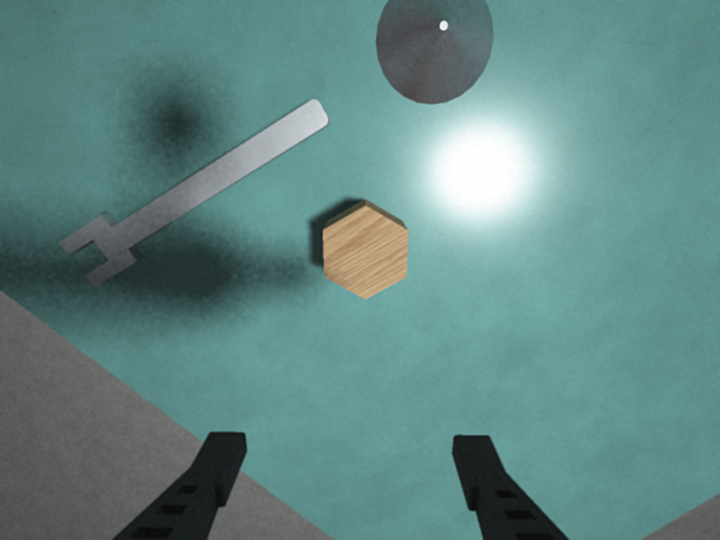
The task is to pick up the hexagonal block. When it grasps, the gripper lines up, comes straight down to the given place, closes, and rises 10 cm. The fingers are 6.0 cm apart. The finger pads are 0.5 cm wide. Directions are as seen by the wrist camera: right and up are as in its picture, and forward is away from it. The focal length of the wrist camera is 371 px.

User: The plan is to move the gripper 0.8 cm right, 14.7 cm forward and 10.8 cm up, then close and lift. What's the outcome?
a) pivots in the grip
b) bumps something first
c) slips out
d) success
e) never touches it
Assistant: e
